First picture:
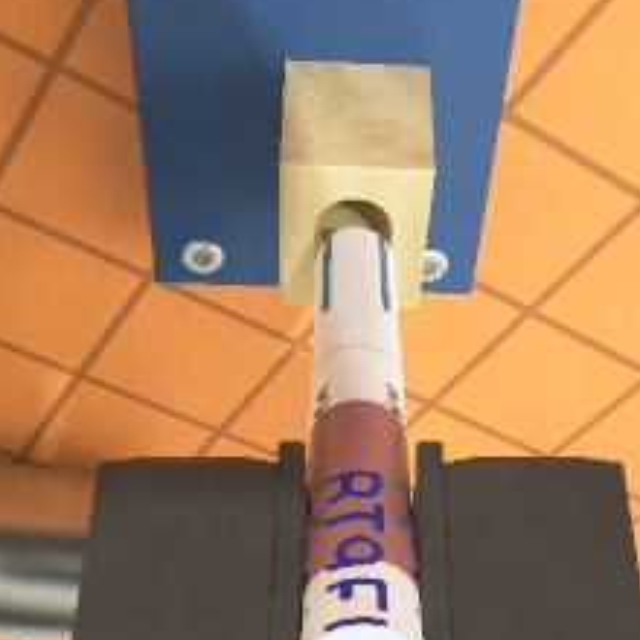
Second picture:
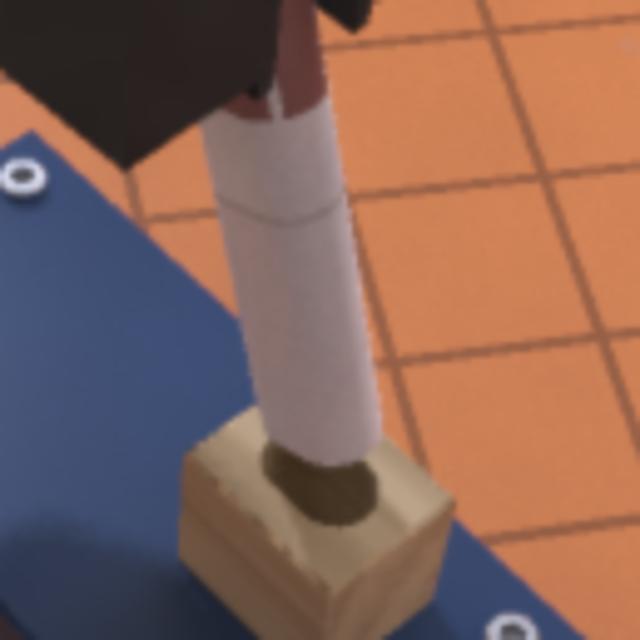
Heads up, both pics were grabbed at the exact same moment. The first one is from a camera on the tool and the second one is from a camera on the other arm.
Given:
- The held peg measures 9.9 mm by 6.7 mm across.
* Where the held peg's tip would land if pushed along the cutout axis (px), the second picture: (316, 468)
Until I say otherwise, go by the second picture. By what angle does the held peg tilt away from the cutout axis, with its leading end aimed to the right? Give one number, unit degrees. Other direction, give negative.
+14
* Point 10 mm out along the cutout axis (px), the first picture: (352, 322)
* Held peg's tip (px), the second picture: (322, 426)
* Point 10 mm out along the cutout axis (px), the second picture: (332, 396)
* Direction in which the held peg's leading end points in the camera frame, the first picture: [-0.01, -0.59, 0.81]
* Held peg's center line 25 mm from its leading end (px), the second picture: (269, 141)
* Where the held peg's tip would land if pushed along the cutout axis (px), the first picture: (355, 238)
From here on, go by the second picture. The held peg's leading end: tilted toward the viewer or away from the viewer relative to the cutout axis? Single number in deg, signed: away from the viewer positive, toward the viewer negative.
-12
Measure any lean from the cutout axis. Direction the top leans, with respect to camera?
Away from the camera.
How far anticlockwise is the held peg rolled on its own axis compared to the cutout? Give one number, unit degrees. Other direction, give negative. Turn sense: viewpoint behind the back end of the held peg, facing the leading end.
+3
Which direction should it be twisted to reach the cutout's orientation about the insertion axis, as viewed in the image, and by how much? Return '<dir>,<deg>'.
clockwise,3
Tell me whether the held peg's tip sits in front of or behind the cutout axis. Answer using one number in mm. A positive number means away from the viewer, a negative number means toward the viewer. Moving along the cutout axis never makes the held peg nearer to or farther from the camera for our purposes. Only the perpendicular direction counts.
+0.5
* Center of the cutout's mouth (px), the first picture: (353, 243)
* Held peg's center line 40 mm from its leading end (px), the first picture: (360, 554)
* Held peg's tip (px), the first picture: (354, 280)
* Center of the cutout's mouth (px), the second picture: (320, 474)
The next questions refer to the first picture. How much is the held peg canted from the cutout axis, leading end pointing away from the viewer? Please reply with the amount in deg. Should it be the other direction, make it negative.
+19
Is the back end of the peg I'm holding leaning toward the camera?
Yes.
